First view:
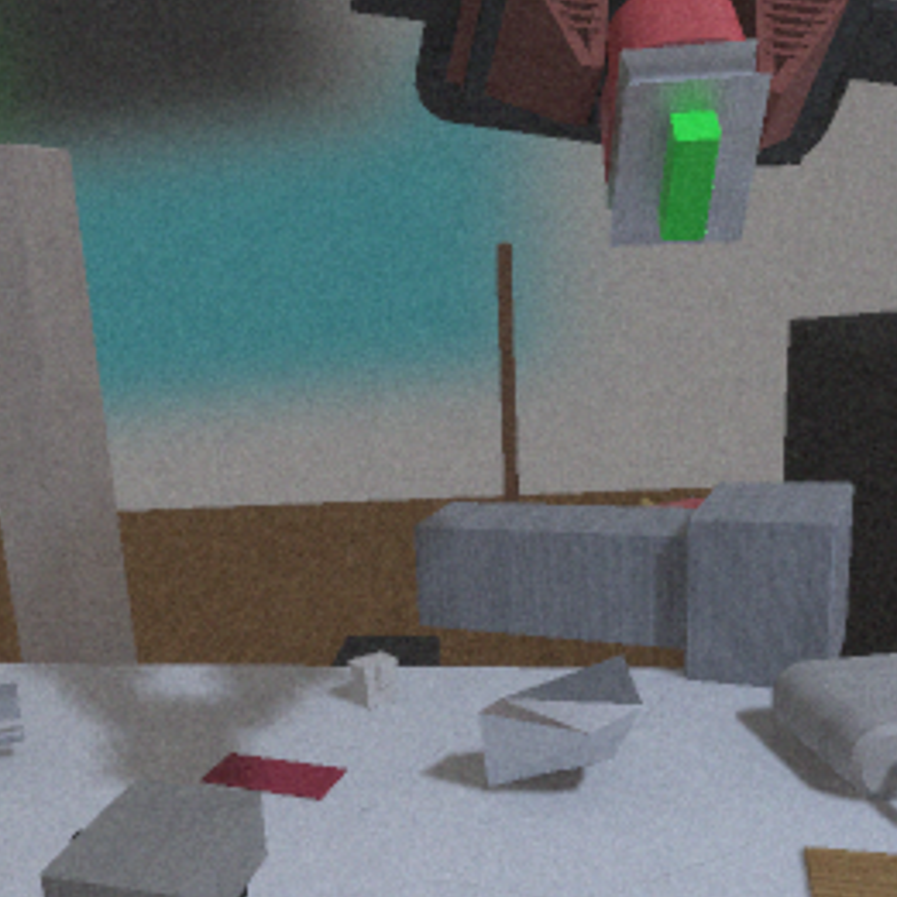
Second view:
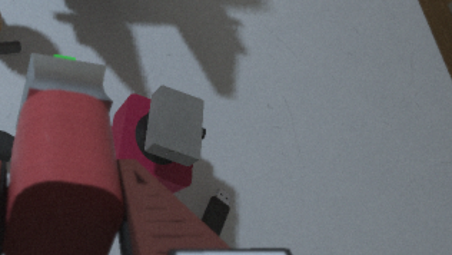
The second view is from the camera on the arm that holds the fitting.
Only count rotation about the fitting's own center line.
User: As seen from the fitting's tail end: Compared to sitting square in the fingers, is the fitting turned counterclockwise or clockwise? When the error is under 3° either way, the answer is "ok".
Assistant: Clockwise
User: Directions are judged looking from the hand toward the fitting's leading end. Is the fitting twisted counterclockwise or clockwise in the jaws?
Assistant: Clockwise
